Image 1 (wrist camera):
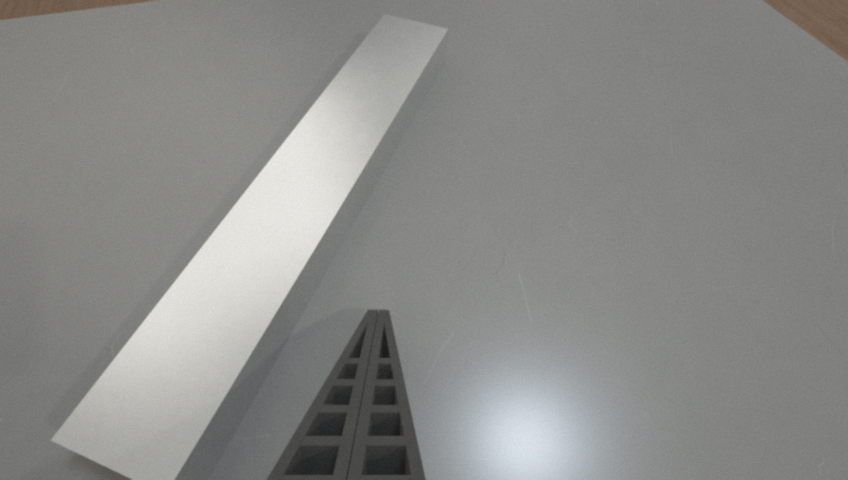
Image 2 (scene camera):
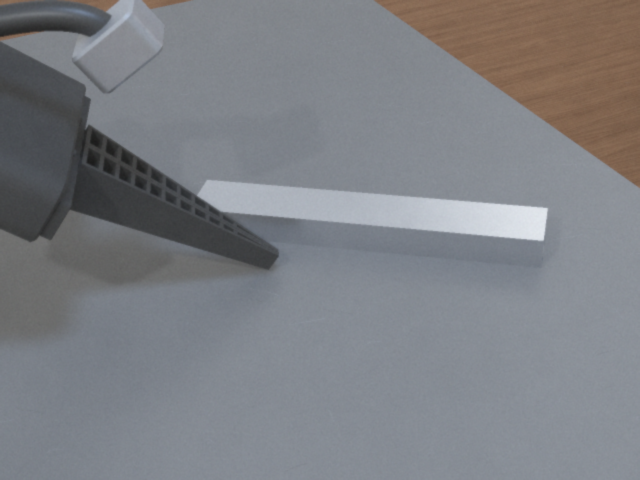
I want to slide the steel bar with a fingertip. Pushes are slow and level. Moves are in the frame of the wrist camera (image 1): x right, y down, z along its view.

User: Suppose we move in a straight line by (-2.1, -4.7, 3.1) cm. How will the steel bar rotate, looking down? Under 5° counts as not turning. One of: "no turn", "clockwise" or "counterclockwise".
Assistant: no turn
